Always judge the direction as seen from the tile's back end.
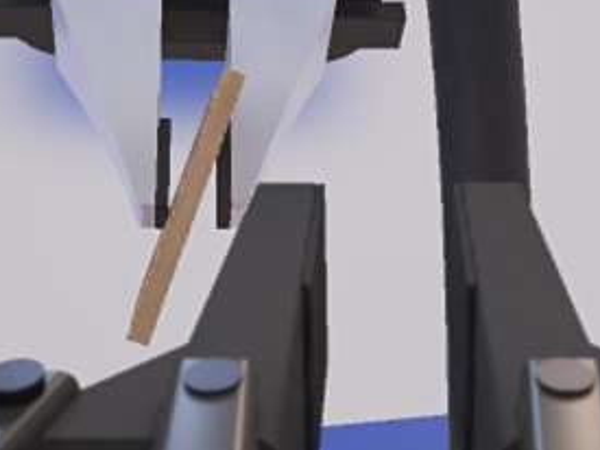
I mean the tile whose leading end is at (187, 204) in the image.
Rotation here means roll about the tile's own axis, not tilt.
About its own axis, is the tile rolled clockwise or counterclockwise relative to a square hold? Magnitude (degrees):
counterclockwise, 18.6°
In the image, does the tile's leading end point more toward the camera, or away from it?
toward
